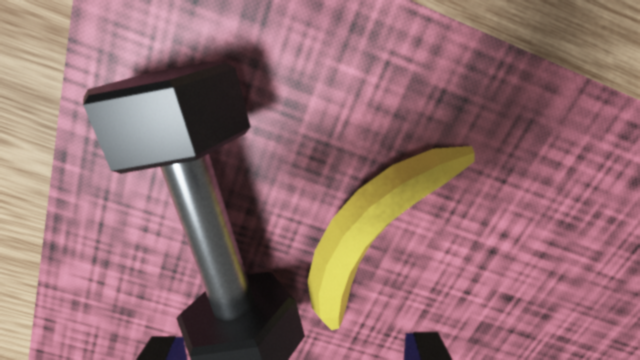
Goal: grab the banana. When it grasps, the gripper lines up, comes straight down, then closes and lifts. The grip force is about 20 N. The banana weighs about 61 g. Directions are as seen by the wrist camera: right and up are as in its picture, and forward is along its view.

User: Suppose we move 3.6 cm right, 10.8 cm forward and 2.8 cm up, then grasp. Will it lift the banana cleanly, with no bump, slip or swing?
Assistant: Yes.
